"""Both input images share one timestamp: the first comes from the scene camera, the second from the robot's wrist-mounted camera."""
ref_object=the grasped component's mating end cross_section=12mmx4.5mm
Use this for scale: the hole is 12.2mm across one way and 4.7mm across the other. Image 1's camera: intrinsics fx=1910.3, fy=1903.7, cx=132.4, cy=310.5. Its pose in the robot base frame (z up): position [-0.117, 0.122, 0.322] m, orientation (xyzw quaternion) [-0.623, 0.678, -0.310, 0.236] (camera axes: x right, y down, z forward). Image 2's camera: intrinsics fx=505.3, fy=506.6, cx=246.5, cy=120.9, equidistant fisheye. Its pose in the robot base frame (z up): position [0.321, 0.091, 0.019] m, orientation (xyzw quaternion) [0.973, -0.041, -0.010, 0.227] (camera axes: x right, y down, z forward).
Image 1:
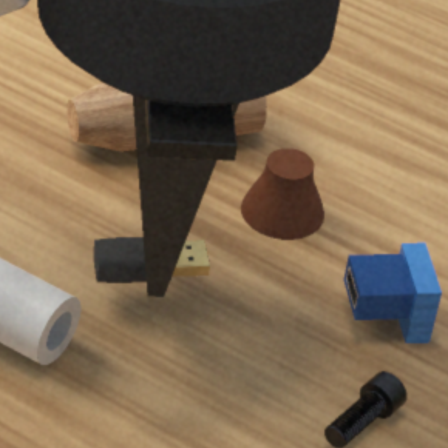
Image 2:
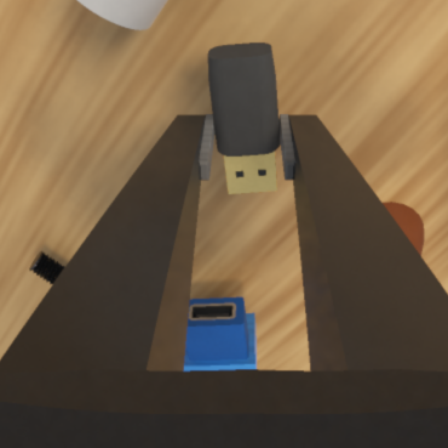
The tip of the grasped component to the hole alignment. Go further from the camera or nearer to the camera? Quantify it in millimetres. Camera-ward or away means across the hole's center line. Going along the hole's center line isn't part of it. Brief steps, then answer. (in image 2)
Image 2: tip at (252, 188), hole at (212, 311)
Image 1: tip at (207, 257), hole at (351, 287)
Let g be the gap along the axis, d the offset away from image 2's camera, and s the offset to the right in image 2
s ≈ 15.3 mm
In image 2 it looks 27.6 mm out along the axis: 0.68 g + 0.73 d - 0.05 s = 27.6
In image 1 it looks 45.0 mm out along the axis: 0.97 g + 0.15 d + 0.19 s = 45.0
Solving: g = 43.7 mm, d = -1.8 mm
So: further, 1.8 mm
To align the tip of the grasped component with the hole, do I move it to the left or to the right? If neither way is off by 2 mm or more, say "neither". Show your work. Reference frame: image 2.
Tip at (252, 188), hole at (212, 311)
Gap along the axis ≈ 43.6 mm
Pushed straight in, it lands at (264, 309)
Its miss has a component of 51.6 px to the right
Scale that way ≈ 3.38 px/mm
Offset = 51.6 / 3.38 = 15.3 mm
So: left
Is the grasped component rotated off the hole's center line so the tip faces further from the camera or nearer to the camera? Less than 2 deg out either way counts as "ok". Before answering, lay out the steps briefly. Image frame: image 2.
If it were straight, the grasped component would be seen about 56° from end-on
It's seen about 56° from end-on
Its rear end leans 56 - 56 = 0°
So: ok
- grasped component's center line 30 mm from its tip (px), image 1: (112, 260)
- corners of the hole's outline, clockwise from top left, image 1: (349, 268), (356, 295), (354, 306), (347, 279)
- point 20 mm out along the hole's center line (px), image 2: (203, 262)
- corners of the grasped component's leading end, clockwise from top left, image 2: (228, 184), (276, 181), (277, 191), (228, 195)
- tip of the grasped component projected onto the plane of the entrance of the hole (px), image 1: (342, 254)
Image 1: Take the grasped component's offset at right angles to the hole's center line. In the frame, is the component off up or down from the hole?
up
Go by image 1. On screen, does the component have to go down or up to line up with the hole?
Down
